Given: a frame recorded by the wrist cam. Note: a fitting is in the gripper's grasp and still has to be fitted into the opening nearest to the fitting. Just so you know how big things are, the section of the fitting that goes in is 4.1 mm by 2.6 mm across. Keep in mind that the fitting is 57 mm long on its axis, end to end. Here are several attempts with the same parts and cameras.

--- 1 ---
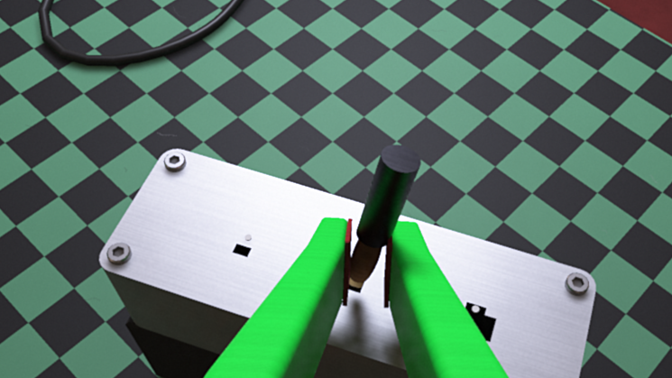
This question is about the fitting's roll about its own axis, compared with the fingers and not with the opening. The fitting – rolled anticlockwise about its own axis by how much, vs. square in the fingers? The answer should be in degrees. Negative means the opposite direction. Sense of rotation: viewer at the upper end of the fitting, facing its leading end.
-12

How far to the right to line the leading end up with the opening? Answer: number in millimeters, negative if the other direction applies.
-0.3

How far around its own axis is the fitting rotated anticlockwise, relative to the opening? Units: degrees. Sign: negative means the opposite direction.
4

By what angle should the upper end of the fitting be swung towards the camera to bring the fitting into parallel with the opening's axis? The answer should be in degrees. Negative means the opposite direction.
1
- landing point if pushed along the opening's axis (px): (355, 289)
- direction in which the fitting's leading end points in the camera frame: [-0.19, 0.54, 0.82]
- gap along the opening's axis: 2.9 mm

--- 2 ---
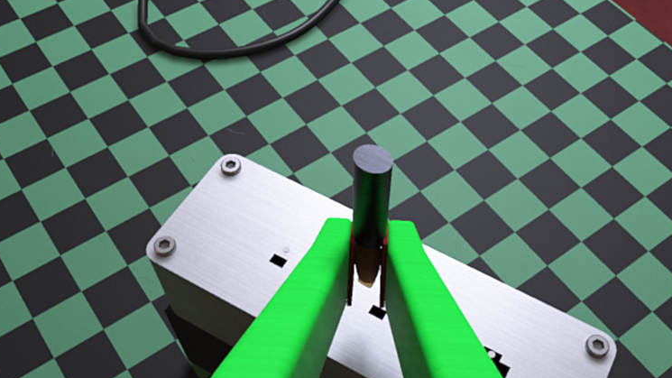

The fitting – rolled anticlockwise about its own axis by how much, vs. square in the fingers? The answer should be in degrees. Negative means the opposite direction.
-27

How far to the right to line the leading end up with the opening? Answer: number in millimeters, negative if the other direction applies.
3.6

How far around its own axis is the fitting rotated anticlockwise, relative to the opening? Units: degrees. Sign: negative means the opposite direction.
-1

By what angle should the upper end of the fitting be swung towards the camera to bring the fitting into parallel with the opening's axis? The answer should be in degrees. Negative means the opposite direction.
0
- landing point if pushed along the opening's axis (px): (365, 304)
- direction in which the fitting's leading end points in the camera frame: [-0.03, 0.54, 0.84]
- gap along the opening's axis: 12.4 mm

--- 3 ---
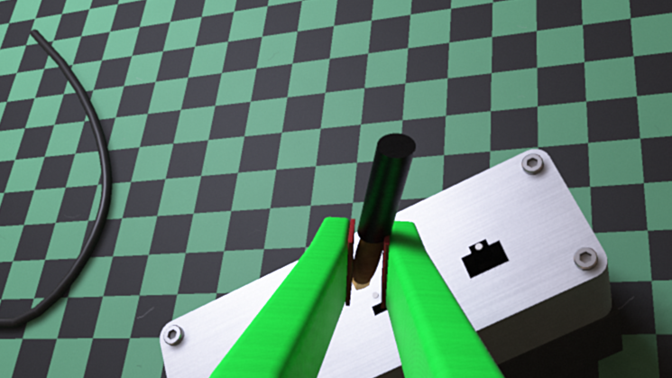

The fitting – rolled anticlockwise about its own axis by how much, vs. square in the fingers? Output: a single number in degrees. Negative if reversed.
24

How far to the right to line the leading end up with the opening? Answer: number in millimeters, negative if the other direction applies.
0.0

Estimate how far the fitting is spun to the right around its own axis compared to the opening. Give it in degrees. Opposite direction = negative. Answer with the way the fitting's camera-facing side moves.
3

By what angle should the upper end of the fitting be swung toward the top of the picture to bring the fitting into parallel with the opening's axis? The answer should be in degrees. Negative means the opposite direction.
-12
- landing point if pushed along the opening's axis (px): (380, 308)
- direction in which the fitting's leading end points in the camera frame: [-0.15, 0.60, 0.78]
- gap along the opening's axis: 18.5 mm

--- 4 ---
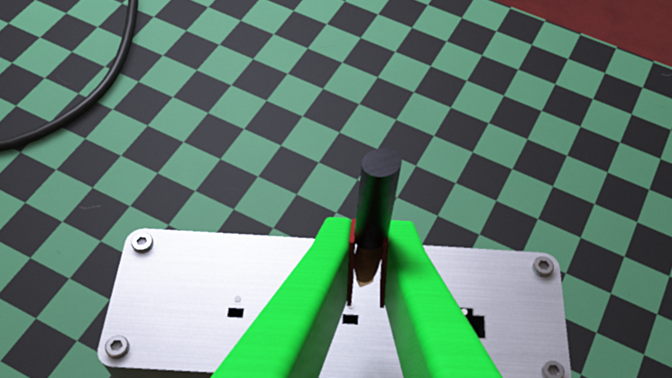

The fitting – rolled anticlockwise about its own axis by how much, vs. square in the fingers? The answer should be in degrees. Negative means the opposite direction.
27

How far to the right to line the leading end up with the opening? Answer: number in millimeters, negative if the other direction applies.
-3.2

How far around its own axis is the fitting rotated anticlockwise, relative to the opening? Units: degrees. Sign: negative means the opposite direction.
27

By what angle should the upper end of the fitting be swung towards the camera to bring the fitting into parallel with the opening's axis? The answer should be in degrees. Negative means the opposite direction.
-1
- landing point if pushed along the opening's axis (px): (361, 313)
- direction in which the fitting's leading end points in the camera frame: [-0.08, 0.52, 0.85]
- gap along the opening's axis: 19.3 mm

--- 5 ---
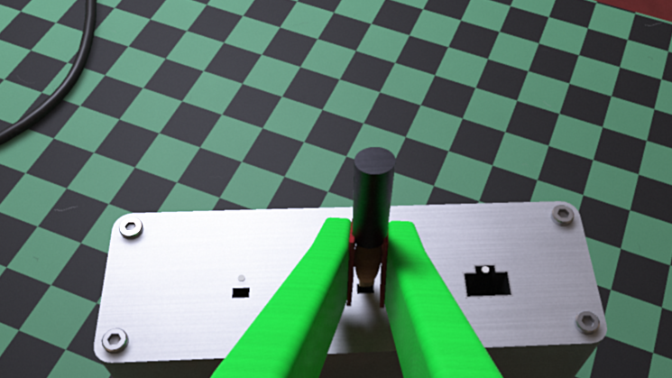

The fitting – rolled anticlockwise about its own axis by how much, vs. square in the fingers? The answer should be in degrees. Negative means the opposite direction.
9

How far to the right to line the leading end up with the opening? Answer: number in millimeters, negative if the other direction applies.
-0.1

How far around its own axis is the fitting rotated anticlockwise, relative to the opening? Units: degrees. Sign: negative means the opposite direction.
3

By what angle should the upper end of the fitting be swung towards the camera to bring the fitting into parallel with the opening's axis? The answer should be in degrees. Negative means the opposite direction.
0
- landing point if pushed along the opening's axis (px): (366, 284)
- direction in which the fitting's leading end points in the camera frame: [-0.04, 0.53, 0.85]
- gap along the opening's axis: 0.2 mm

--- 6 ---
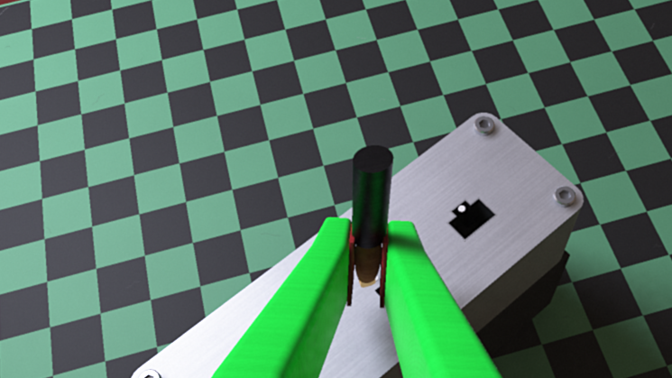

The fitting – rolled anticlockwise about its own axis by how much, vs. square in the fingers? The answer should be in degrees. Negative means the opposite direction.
20

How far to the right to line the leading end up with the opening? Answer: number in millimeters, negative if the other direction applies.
4.7

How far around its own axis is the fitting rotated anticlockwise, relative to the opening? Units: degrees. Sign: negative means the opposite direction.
-22

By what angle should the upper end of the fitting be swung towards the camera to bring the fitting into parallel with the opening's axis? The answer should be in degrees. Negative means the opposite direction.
4
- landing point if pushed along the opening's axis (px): (368, 294)
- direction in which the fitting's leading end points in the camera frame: [-0.03, 0.54, 0.84]
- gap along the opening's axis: 6.8 mm

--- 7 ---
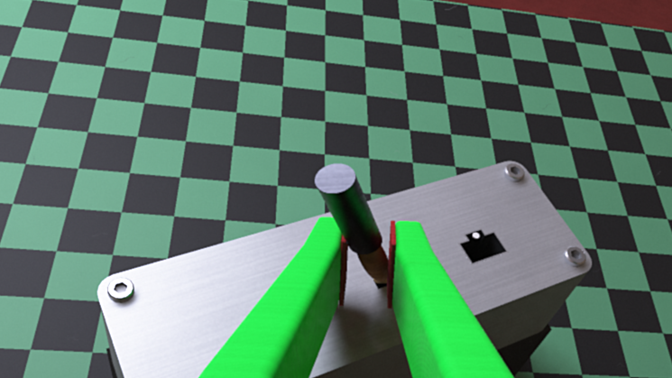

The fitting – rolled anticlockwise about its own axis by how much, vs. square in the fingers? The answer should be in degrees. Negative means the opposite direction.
1

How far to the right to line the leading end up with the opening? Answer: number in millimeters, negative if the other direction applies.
-0.2

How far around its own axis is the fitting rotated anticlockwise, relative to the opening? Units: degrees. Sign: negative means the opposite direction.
-29

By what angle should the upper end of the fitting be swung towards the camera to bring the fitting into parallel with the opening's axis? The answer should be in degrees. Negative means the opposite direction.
-16
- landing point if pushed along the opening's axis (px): (383, 282)
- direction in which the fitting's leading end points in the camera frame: [0.19, 0.45, 0.87]
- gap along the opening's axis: 0.6 mm

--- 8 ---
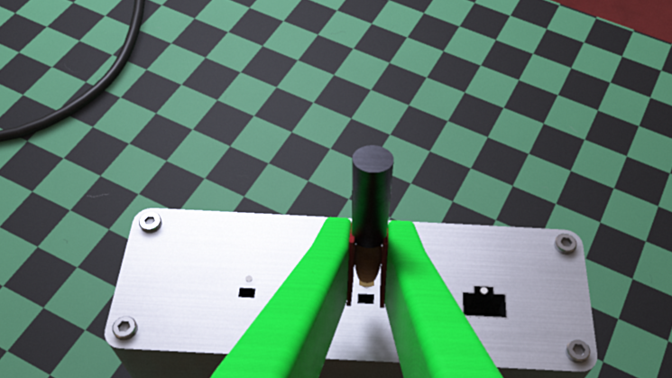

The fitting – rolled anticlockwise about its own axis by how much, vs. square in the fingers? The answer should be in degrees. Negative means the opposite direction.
0

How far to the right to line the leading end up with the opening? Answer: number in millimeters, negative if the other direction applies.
0.0

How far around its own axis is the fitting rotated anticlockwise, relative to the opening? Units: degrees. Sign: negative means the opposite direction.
0

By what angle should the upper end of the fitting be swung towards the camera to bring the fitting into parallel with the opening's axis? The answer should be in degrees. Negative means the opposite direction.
0
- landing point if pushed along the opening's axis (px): (365, 298)
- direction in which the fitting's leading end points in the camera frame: [-0.03, 0.54, 0.84]
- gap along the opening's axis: 8.6 mm
